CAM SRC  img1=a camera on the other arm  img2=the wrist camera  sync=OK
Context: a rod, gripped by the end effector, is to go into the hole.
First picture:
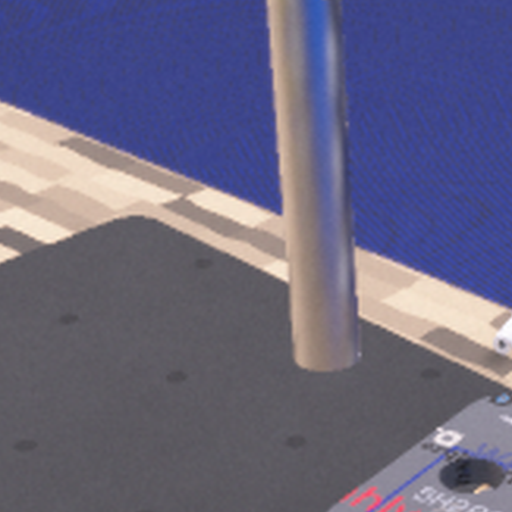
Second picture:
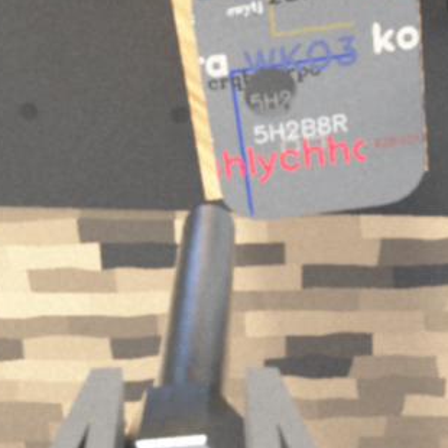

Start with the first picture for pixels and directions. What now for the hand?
Swing the rod's tail end 4.0° toward the viewer, pivoting on its tip. Move the rod 24 mm to the right and 4 mm away from the viewer. Then guide it straight in.
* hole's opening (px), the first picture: (472, 475)
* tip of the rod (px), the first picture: (327, 356)
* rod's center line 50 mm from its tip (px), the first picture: (308, 58)
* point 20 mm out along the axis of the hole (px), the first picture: (469, 377)
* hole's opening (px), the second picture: (270, 93)
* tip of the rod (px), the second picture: (209, 229)
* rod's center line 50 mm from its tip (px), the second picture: (193, 371)
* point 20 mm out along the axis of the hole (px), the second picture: (277, 126)
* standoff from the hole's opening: 27 mm
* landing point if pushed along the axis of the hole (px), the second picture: (209, 173)
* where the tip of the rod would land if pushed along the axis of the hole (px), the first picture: (337, 492)
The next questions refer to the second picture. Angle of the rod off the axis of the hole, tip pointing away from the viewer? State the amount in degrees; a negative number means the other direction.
3.3
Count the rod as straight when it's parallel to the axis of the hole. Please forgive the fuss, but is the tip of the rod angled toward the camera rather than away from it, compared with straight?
No
